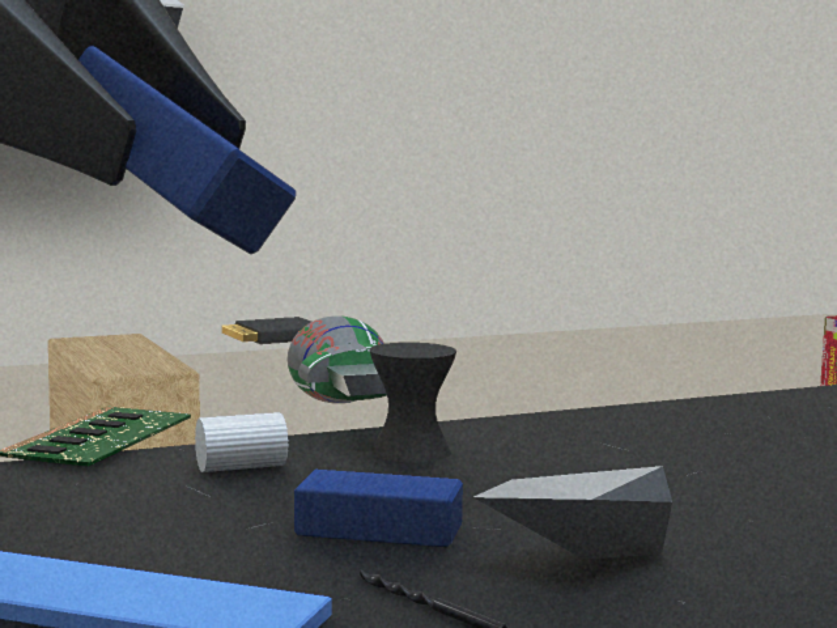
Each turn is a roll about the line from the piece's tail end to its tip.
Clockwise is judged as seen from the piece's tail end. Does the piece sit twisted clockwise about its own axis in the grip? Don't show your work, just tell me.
no
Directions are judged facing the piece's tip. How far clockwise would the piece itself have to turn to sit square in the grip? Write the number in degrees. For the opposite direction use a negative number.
-26
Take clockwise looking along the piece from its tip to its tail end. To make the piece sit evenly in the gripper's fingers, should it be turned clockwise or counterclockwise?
counterclockwise
